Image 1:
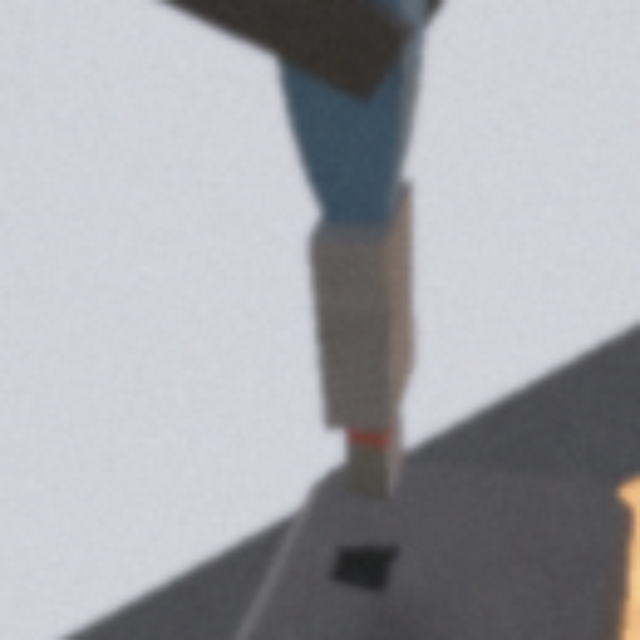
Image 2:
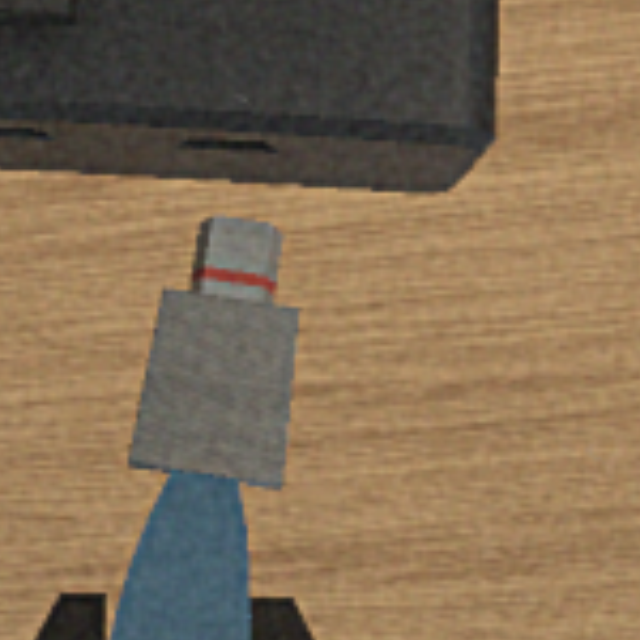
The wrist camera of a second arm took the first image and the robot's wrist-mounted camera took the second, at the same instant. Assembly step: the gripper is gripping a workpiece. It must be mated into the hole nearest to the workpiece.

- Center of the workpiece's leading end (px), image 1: x=375, y=479
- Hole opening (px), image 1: x=362, y=565
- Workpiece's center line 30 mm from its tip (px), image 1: x=357, y=128
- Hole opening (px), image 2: x=228, y=145
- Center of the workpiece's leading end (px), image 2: x=242, y=222
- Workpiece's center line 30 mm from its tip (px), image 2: x=193, y=548
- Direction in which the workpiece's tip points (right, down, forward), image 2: [0.15, -0.98, 0.13]
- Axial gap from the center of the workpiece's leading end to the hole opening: 7 mm
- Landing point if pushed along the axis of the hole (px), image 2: x=246, y=147
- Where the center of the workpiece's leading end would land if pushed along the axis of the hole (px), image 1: x=372, y=557
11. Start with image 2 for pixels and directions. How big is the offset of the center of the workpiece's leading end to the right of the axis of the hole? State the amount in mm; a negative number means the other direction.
+2
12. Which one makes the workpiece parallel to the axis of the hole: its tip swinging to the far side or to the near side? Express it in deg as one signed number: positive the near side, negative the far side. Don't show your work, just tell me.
+3
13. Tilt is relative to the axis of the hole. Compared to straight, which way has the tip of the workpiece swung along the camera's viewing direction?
Away from the camera
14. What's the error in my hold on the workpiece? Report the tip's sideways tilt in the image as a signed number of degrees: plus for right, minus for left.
5°
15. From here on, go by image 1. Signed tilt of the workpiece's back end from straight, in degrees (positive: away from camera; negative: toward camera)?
-5°
